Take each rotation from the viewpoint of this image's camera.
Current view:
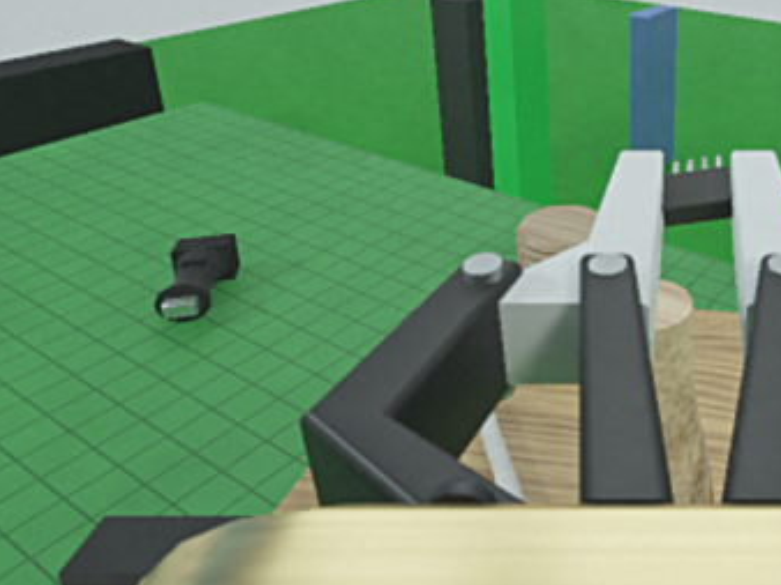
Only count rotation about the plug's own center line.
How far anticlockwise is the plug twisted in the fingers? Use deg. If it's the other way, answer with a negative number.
+9
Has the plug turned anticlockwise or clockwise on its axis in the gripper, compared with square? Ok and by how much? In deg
Anticlockwise, 9 deg
